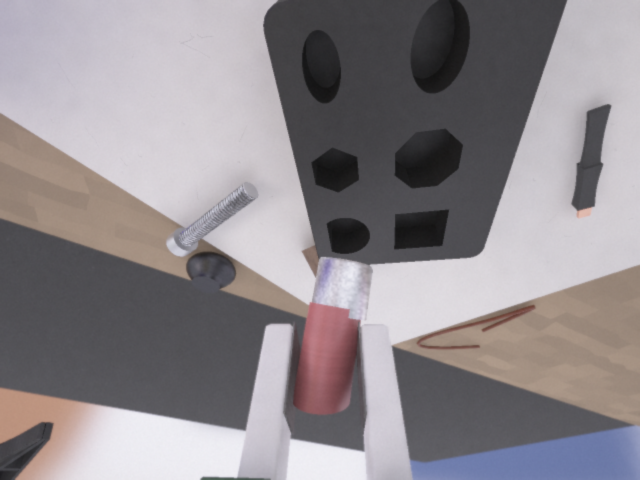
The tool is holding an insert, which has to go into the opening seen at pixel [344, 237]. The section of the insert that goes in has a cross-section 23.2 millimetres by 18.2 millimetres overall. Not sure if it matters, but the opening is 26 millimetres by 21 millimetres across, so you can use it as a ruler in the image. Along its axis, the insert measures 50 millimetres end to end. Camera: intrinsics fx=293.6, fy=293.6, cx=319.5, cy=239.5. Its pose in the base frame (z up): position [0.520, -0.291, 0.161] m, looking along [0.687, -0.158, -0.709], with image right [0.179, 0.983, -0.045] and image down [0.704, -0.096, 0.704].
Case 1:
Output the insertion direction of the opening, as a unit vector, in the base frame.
[0.00, 0.00, -1.00]

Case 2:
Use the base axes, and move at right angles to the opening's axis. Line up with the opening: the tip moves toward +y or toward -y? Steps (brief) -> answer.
Move to the right ≈ 0.6 mm, along [0.11, 0.99, 0.00]
Move away from the viewer ≈ 17.2 mm, along [0.99, -0.11, 0.00]
y: 0.6 × 0.99 + 17.2 × -0.11 = -1.3 mm
=> -y

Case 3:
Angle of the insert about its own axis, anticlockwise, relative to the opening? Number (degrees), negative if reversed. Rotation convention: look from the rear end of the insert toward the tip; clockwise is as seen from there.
+10

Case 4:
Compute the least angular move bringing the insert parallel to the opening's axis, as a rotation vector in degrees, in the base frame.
[-14, -31, 0]

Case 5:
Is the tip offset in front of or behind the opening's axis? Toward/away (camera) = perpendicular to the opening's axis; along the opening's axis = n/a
in front

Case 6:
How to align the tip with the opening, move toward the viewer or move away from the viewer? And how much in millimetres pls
away, 17.2 mm

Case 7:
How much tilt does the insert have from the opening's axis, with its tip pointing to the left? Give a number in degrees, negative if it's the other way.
-10

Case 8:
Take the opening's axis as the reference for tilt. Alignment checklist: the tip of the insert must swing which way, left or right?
left

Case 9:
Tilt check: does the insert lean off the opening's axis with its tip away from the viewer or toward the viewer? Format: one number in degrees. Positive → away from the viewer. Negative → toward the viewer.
-33

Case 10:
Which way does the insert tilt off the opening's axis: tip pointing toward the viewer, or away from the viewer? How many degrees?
toward, 33 degrees

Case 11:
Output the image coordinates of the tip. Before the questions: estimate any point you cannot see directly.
[343, 263]

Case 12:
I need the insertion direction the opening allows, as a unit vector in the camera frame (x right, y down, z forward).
[0.04, -0.70, 0.71]

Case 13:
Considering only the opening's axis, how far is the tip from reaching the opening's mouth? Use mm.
32.6 mm

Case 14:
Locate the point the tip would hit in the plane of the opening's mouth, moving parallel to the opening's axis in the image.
[343, 211]
